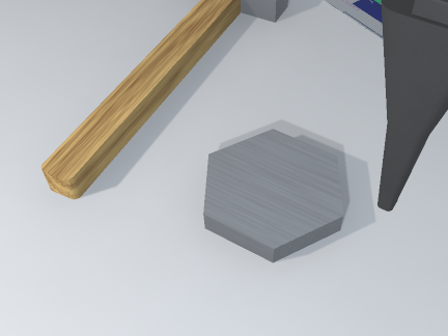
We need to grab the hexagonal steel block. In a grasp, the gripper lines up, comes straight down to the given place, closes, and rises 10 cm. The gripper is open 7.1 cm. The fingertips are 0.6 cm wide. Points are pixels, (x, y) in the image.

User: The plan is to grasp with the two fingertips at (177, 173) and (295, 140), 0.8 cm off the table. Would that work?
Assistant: No
